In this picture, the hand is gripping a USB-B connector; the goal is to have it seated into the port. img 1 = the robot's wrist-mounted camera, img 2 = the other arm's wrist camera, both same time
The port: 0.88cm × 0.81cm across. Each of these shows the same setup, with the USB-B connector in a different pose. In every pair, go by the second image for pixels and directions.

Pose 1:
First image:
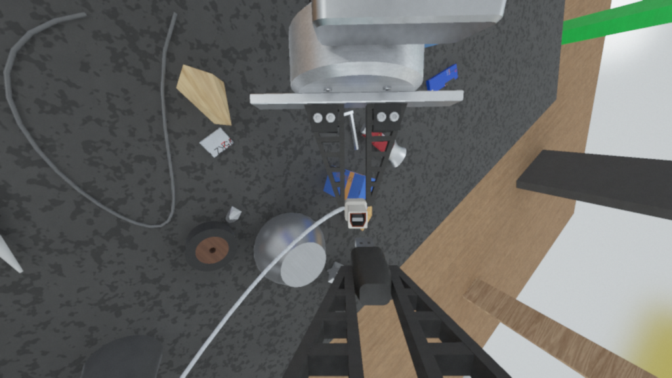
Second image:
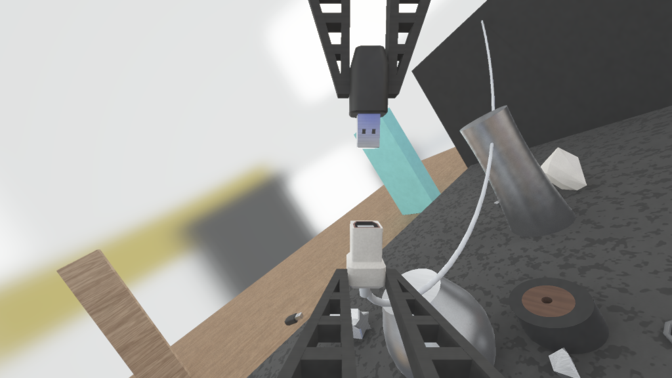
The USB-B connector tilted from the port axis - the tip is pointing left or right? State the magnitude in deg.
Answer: 0.0°
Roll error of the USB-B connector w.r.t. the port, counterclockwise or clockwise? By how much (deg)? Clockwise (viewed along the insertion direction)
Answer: 0.0°
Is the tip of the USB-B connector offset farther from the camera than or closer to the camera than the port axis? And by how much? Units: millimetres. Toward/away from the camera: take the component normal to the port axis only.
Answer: 0 mm
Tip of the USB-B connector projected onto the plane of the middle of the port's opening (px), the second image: (365, 224)

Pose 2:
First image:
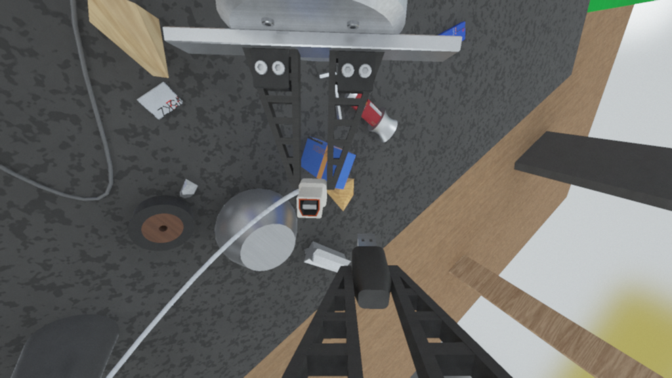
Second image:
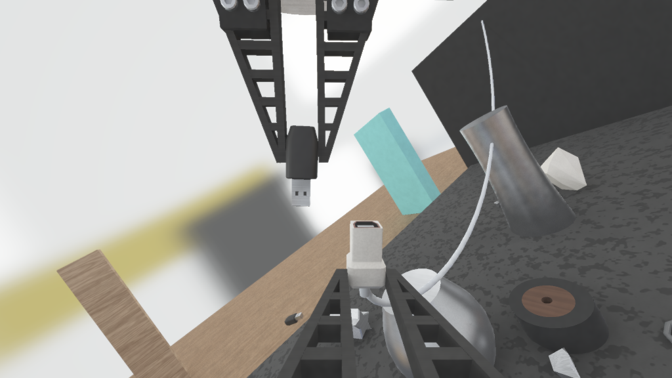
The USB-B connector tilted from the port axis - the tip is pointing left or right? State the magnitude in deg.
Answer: Left, 2.1°
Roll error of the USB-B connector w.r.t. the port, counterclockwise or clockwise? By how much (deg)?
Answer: Counterclockwise, 2.6°
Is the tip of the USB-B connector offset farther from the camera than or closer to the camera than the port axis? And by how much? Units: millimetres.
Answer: Farther, 14 mm
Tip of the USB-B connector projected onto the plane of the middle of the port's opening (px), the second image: (301, 215)

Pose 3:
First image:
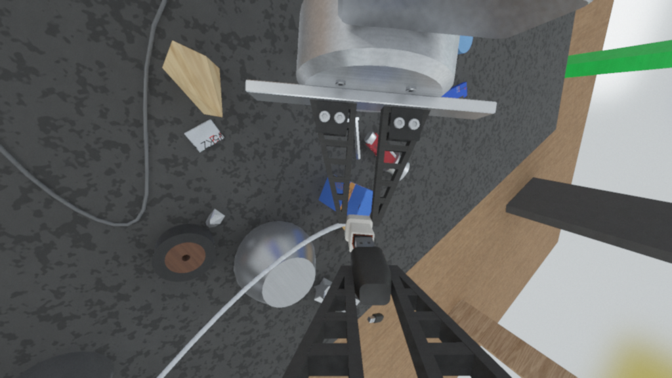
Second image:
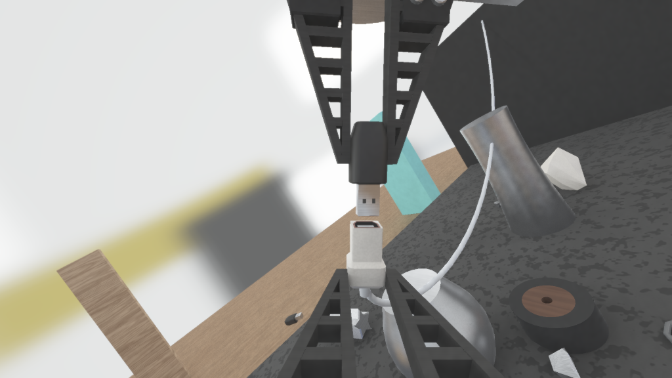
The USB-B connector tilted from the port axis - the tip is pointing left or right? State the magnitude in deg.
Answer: Left, 0.1°
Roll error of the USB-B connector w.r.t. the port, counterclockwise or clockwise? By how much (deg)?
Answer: Counterclockwise, 5.6°
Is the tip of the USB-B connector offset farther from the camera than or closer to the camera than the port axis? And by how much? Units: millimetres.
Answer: Closer, 2 mm
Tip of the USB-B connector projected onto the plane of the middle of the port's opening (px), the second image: (366, 225)

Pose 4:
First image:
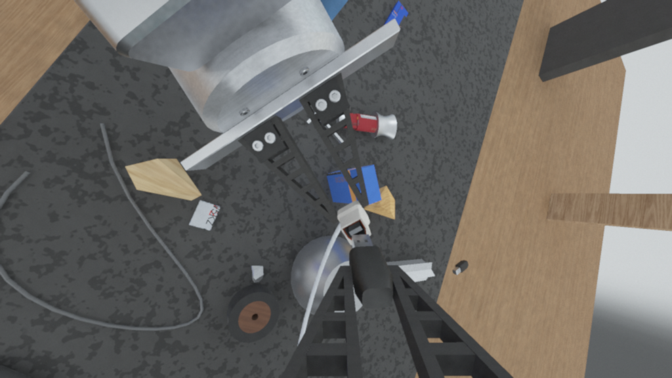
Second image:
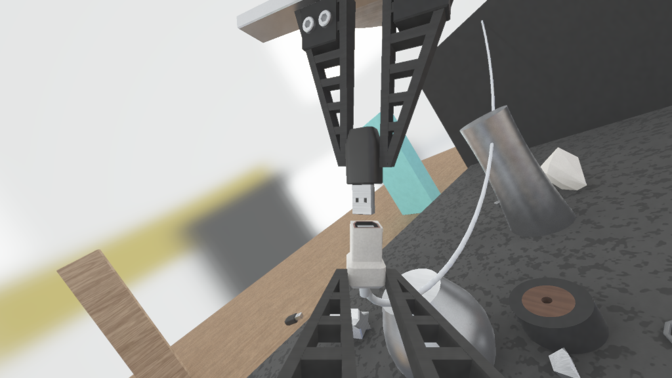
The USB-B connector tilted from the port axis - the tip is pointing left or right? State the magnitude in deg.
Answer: Right, 2.0°
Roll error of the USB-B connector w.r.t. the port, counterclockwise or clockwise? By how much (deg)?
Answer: Clockwise, 30.0°
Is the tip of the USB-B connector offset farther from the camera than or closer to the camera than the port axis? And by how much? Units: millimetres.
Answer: Farther, 4 mm
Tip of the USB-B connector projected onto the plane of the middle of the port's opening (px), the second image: (364, 221)
